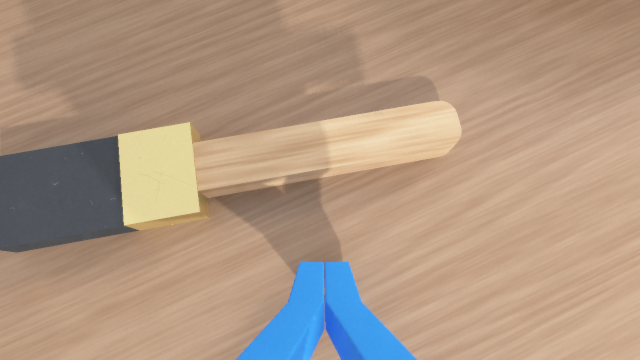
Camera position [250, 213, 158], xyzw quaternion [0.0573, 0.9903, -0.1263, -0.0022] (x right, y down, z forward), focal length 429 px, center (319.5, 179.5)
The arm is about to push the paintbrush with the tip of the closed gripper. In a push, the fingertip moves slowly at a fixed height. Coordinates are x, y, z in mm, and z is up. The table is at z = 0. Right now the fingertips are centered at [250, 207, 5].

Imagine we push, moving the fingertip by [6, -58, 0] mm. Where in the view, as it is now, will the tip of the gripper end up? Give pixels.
[290, 122]

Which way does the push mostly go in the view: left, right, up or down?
up

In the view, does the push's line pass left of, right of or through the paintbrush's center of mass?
Right of it

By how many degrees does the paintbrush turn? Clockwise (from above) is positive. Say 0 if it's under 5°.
-19
